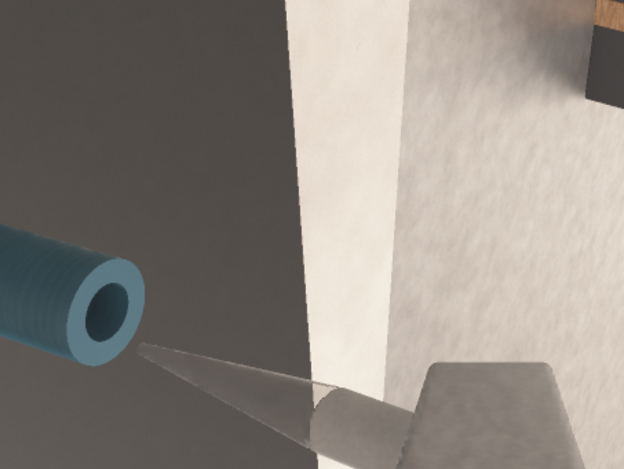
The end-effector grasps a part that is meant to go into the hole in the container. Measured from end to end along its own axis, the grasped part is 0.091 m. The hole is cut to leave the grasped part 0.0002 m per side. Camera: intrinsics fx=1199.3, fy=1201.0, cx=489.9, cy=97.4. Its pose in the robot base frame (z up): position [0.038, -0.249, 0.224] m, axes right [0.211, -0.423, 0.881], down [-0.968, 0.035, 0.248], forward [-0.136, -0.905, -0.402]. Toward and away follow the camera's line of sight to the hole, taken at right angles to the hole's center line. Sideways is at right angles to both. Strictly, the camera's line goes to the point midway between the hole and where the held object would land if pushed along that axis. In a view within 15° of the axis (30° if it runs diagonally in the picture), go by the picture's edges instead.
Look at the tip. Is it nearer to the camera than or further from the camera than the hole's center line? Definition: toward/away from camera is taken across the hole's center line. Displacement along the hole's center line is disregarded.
Nearer

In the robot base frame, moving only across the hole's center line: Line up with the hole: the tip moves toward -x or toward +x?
+x

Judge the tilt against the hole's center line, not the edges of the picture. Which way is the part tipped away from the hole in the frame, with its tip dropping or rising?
rising

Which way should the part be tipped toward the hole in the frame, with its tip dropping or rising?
dropping

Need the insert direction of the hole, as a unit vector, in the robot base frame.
[-0.09, 0.00, -1.00]

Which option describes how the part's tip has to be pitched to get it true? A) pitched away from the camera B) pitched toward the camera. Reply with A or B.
B

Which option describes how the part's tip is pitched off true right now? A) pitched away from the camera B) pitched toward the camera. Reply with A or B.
A

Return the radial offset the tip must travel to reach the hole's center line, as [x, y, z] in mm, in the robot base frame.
[1.6, -3.5, -0.1]
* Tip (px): (141, 348)
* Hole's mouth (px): (107, 312)
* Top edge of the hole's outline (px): (118, 283)
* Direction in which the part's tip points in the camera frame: [-0.82, -0.14, 0.55]
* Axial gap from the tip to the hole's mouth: 8.8 mm
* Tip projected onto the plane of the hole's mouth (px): (85, 330)
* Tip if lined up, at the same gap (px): (162, 329)
